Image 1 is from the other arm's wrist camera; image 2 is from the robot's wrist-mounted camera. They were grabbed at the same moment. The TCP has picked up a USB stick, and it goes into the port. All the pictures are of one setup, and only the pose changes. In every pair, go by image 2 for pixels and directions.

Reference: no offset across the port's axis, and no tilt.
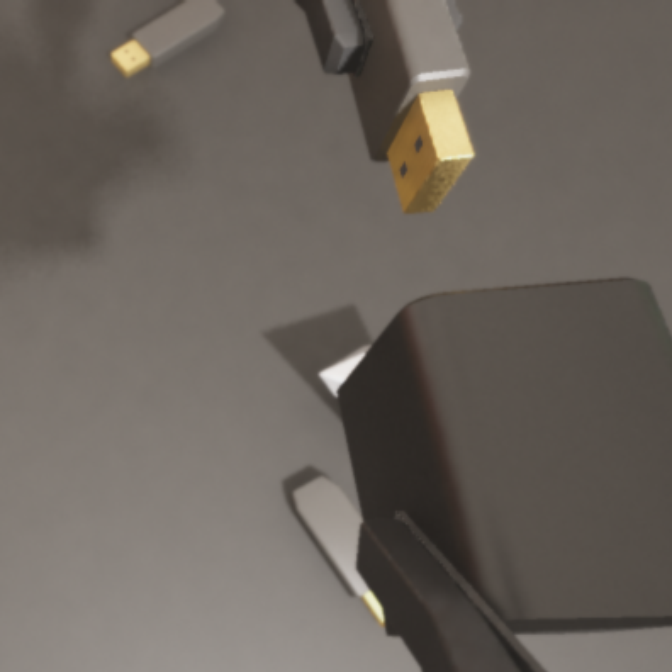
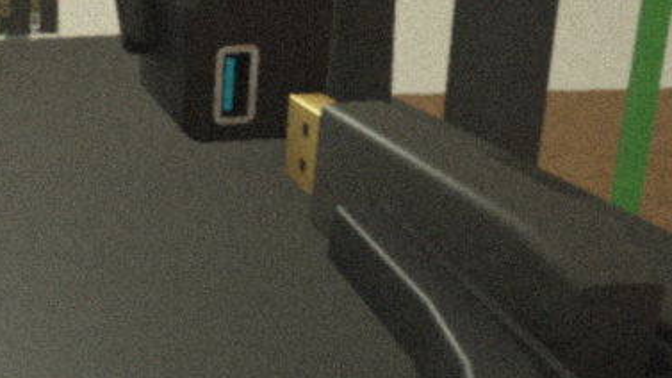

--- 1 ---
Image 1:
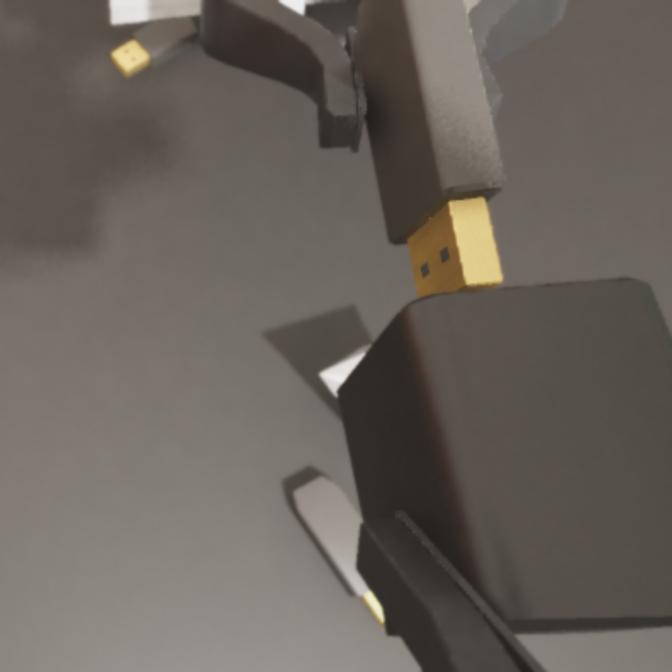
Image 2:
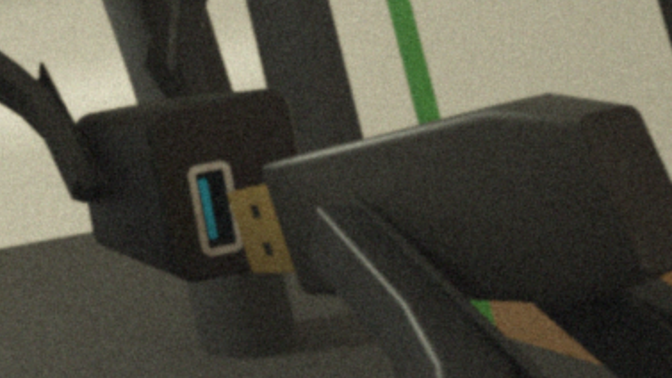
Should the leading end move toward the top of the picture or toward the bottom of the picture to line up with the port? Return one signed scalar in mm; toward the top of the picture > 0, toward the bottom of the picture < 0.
2.0
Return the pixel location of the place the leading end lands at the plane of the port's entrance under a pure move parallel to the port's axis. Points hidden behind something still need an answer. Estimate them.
(218, 221)
